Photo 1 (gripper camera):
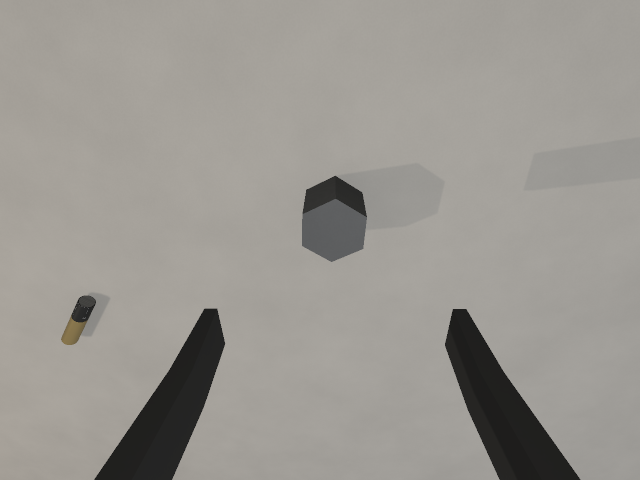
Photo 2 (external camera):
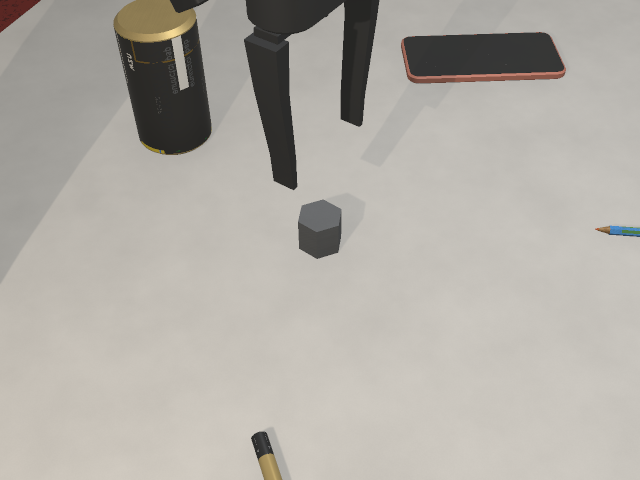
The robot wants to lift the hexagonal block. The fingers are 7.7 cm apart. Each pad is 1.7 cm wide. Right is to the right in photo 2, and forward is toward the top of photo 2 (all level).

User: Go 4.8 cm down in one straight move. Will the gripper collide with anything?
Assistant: No
